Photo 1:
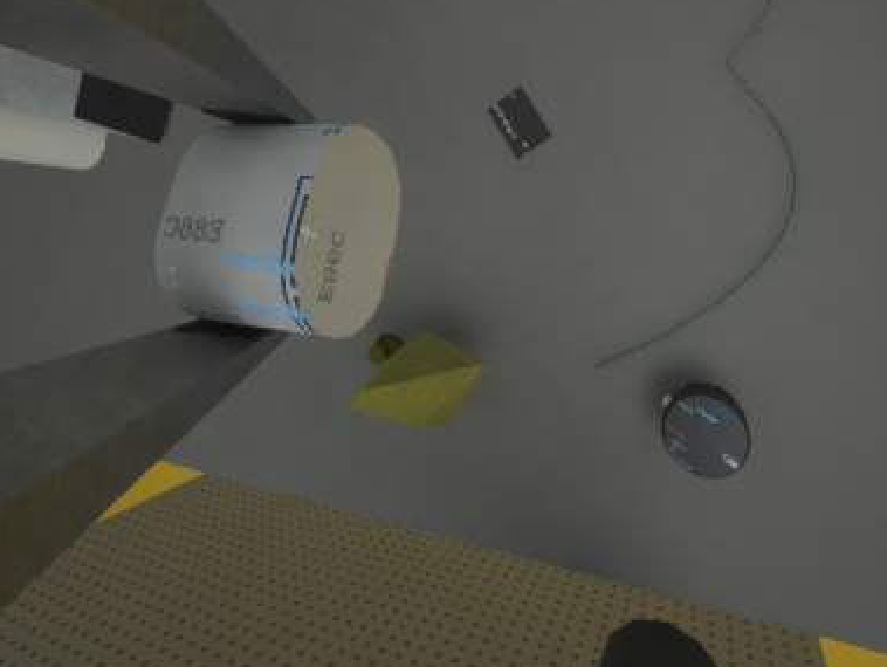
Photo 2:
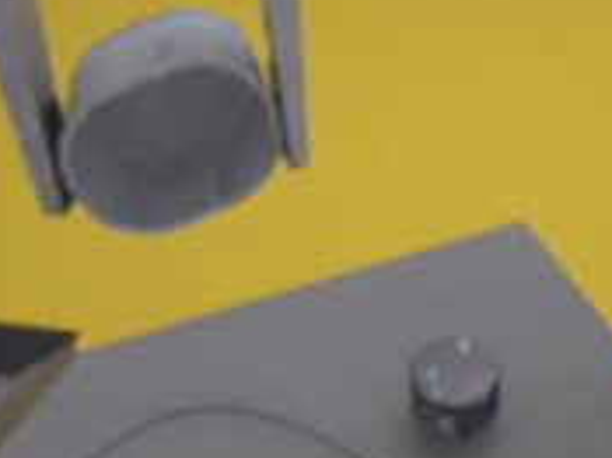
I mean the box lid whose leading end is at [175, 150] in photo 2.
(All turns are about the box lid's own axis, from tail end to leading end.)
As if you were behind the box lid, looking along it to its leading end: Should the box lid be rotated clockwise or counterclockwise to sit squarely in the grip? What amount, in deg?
13.6° counterclockwise

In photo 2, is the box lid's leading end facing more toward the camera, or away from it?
Toward

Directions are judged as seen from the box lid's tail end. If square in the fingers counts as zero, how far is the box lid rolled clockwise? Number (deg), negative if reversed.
13.6
